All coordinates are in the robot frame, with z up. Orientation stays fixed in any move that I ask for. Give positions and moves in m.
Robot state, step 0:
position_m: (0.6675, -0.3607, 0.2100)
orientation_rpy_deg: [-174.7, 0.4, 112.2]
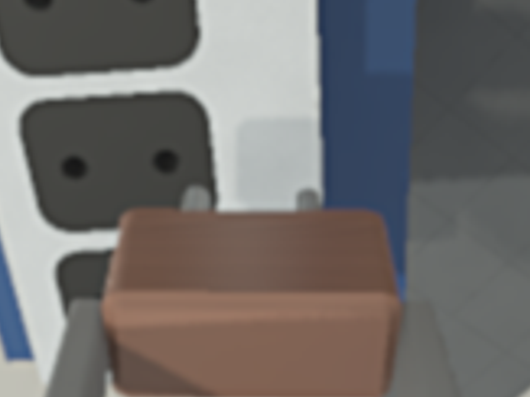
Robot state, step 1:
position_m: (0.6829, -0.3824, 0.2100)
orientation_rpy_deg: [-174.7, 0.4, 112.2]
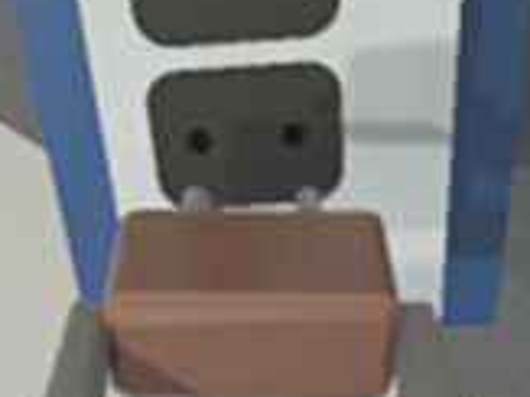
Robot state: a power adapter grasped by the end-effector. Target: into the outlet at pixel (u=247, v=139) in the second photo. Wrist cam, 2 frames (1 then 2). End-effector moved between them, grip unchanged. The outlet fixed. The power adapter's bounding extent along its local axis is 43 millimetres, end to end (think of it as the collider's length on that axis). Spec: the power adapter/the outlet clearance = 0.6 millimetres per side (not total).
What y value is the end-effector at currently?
-0.3824

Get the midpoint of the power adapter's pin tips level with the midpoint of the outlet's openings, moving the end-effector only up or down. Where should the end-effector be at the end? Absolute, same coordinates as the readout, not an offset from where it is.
(0.6829, -0.3824, 0.1783)

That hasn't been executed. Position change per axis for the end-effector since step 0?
(0.0154, -0.0217, 0.0000)
